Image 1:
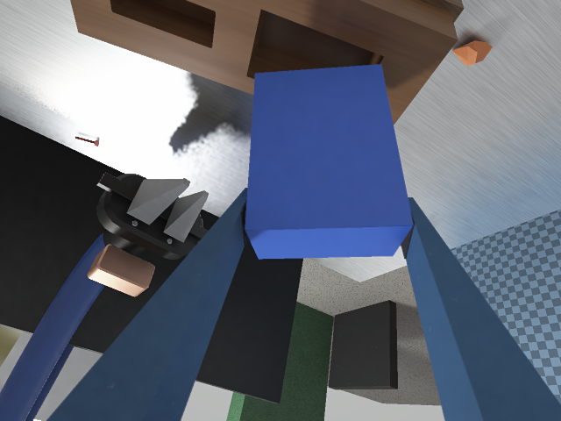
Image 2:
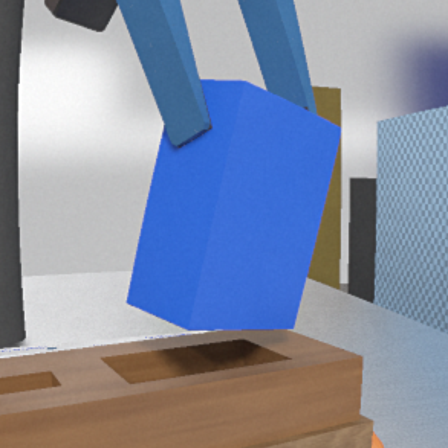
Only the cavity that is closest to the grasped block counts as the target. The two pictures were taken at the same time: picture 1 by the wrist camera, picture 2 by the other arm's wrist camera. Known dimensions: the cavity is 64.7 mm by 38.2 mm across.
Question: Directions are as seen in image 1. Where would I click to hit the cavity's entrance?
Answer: (310, 67)
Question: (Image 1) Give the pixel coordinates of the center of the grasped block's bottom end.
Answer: (316, 94)
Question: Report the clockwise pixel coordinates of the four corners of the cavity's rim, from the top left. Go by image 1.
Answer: (260, 8), (384, 56), (350, 114), (246, 76)
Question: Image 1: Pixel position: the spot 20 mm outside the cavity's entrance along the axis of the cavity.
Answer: (305, 89)
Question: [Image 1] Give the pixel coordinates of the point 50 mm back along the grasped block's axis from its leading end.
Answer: (321, 176)
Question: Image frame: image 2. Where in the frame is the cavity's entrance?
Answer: (194, 358)
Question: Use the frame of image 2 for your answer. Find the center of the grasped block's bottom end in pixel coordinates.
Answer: (213, 316)
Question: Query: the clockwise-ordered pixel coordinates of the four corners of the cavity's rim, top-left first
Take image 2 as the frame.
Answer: (99, 357), (243, 338), (292, 359), (130, 384)
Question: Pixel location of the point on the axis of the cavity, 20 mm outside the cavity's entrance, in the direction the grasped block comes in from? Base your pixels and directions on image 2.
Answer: (192, 307)
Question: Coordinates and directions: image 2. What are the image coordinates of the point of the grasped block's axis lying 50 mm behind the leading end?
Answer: (243, 186)
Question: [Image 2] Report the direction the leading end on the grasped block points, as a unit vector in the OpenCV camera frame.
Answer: [-0.22, 0.95, 0.21]
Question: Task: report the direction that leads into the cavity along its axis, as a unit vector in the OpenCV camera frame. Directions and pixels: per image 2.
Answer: [0.01, 0.97, 0.24]
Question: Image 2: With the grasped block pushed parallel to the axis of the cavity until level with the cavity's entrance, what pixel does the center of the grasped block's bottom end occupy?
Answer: (214, 358)
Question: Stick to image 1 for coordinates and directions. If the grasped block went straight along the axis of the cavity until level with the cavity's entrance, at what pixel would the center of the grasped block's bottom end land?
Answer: (320, 77)
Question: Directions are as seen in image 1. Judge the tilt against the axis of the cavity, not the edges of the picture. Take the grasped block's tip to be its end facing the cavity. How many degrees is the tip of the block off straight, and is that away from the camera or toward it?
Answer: 7°, toward the camera
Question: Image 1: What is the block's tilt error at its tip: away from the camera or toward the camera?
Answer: The tip is off by 7° toward the camera.
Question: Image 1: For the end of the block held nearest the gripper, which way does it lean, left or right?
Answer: right
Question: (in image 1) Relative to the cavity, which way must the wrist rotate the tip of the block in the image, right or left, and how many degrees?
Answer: Right, 11 degrees
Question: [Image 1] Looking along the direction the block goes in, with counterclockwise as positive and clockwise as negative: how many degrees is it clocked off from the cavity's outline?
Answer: 20°
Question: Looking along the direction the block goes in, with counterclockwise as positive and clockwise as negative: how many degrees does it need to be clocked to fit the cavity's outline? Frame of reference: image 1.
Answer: -20°
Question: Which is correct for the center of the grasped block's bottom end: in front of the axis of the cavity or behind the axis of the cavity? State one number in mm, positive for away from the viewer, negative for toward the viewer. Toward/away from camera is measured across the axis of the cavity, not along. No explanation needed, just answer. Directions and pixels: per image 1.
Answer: 4.6
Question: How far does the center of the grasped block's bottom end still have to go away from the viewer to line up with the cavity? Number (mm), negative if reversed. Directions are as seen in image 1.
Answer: -4.6
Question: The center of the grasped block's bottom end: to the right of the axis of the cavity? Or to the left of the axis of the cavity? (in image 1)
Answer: Right
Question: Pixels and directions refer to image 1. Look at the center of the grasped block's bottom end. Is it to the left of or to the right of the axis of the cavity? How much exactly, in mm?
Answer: Right, 6.3 mm
